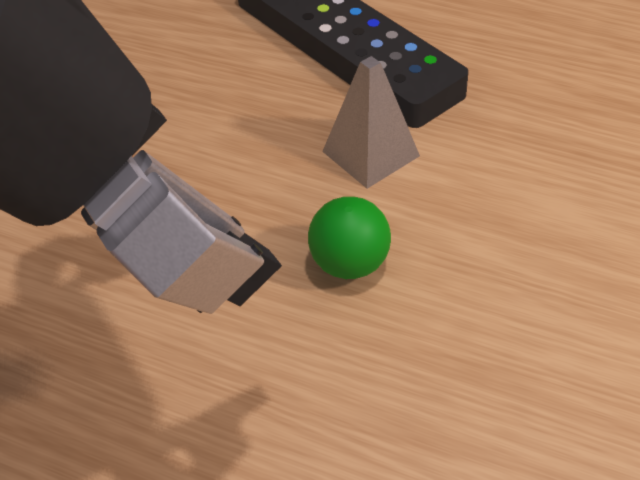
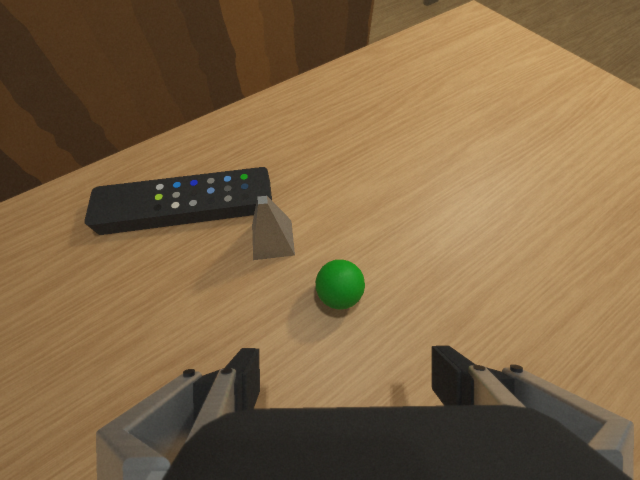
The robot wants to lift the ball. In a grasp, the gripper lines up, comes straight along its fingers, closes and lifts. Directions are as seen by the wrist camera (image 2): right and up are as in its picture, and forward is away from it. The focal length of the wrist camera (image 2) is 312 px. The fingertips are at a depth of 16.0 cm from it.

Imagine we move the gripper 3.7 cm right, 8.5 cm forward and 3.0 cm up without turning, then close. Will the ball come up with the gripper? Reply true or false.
false

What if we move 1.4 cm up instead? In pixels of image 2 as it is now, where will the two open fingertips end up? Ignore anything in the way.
(259, 342) and (431, 340)

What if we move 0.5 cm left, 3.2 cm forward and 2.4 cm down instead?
(262, 386) and (405, 384)

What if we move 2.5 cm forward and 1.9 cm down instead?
(268, 384) and (416, 382)

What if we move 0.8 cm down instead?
(259, 384) and (431, 382)

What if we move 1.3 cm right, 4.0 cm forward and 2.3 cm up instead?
(292, 307) and (429, 305)

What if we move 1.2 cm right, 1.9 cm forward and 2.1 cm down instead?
(286, 392) and (439, 390)

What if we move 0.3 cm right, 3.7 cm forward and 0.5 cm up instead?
(275, 337) and (415, 335)

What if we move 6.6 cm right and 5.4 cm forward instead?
(371, 337) and (499, 335)
